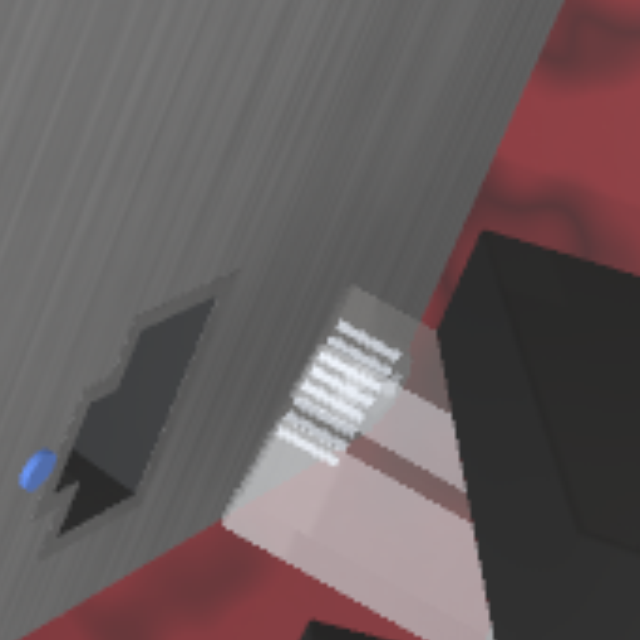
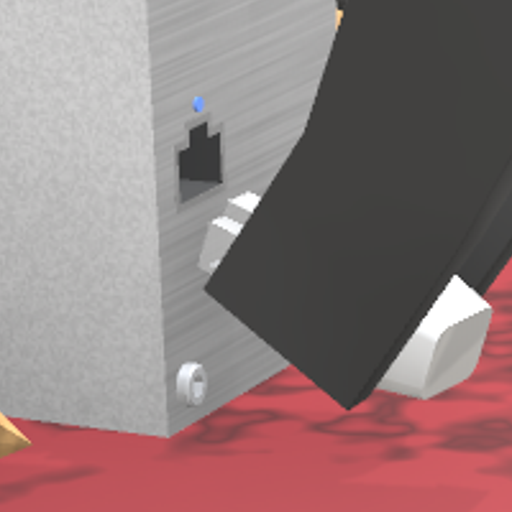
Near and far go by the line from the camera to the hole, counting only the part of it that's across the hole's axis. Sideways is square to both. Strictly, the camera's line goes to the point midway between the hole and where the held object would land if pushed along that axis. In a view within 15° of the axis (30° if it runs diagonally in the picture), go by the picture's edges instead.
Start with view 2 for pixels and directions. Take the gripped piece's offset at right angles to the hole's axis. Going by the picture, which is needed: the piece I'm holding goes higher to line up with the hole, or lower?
higher
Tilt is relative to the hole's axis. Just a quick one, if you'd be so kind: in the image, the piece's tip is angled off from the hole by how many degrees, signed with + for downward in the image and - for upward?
-20°
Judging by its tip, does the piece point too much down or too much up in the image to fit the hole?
up
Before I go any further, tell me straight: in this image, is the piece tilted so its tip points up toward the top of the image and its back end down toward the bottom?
Yes
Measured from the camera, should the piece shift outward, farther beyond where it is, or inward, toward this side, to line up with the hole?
Inward
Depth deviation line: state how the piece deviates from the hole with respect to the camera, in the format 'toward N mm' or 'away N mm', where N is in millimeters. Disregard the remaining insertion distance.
away 2 mm
